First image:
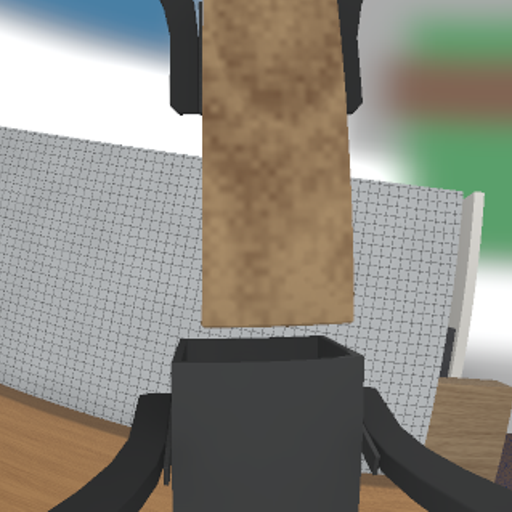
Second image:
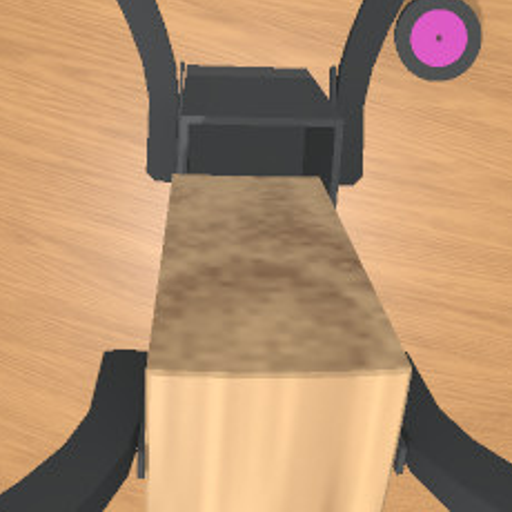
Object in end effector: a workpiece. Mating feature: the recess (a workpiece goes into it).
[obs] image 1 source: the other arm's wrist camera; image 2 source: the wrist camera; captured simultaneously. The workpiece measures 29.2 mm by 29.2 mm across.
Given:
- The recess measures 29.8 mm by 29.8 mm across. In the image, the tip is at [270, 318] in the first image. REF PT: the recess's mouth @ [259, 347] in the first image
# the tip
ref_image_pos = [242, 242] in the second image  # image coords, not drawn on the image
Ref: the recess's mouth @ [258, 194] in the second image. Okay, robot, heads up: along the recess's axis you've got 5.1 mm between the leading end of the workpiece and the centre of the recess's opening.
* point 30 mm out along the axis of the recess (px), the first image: [258, 200]
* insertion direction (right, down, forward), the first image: [0.00, 0.96, -0.27]
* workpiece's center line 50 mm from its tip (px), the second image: [259, 377]
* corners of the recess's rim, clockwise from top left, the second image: [188, 123], [335, 126], [324, 259], [184, 257]
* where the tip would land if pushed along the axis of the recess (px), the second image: [241, 232]
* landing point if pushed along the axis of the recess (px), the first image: [270, 341]
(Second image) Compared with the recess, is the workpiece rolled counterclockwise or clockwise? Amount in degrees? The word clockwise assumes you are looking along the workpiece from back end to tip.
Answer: 0.0 degrees
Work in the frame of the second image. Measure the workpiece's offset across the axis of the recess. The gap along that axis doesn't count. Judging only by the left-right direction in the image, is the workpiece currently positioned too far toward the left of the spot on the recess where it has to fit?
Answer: Yes
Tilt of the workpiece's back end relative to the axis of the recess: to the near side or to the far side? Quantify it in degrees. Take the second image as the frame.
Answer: near side, 1.1 degrees
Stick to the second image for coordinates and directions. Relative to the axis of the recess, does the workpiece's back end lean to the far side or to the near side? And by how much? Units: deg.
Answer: near side, 1.1 degrees
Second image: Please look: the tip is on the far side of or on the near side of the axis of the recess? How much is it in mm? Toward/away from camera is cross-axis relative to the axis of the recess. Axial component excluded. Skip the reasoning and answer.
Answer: far side, 8.0 mm
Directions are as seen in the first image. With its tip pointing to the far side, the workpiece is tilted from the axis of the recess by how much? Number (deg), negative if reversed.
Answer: +1.1
